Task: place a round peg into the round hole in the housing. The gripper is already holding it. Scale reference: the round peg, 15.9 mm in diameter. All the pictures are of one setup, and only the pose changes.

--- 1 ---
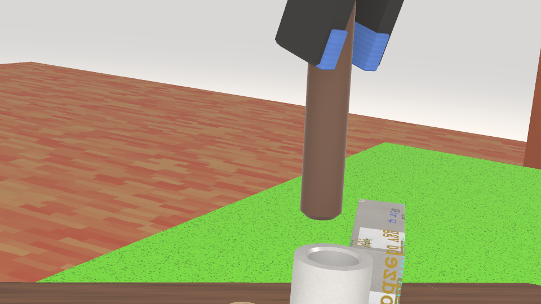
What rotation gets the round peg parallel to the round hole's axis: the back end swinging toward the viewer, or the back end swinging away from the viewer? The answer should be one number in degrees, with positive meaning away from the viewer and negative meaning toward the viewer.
3

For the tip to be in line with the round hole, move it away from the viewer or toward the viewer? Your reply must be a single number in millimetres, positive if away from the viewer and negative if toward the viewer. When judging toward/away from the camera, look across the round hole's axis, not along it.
-17

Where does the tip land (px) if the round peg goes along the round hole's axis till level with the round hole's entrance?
[318, 239]

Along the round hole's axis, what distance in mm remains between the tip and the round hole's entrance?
10 mm

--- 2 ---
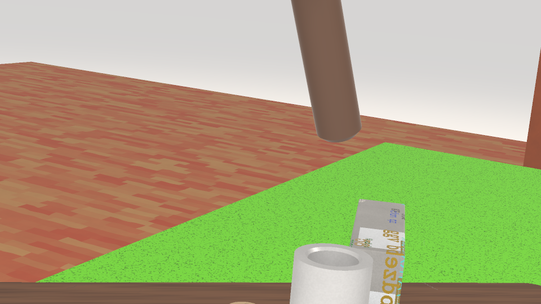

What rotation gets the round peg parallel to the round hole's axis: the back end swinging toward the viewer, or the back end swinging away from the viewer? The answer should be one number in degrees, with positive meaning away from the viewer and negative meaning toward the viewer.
16

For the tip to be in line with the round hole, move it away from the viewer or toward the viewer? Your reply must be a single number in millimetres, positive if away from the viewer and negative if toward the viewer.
0

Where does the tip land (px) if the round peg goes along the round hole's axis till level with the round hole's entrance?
[327, 255]

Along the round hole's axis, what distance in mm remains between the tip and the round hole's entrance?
45 mm

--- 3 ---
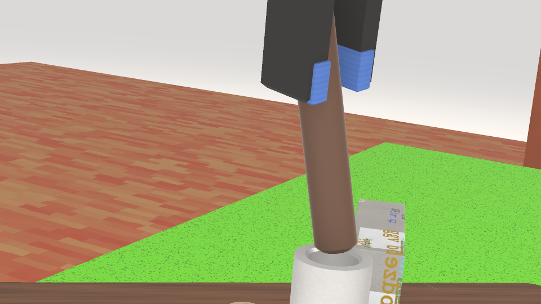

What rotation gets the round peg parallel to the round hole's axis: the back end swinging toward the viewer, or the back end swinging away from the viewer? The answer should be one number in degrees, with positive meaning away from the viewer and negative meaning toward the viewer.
2

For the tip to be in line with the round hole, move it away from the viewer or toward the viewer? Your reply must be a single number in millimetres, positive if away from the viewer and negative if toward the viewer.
-6

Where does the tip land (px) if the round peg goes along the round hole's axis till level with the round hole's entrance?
[336, 251]

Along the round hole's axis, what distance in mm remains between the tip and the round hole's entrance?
1 mm

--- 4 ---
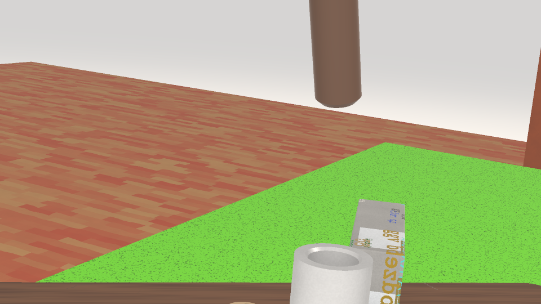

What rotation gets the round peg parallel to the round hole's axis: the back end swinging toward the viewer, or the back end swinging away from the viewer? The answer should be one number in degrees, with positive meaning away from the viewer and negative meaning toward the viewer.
14

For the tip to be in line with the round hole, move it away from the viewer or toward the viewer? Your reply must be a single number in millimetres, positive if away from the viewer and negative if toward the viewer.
5

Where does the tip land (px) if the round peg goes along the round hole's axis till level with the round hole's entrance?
[322, 259]

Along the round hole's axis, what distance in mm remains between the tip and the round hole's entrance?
57 mm

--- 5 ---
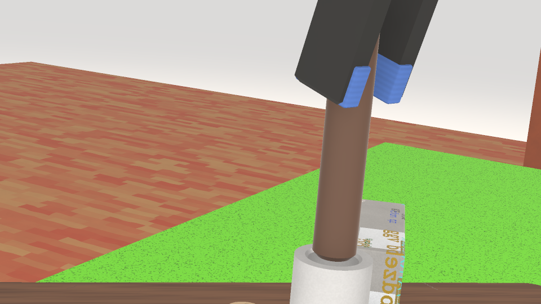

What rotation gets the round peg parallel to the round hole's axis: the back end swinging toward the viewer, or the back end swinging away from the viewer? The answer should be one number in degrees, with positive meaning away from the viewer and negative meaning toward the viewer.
0

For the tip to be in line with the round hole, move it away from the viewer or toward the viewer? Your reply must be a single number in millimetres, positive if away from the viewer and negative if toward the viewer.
0

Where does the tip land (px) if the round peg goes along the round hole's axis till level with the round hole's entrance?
[333, 256]

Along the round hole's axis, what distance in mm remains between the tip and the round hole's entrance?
0 mm
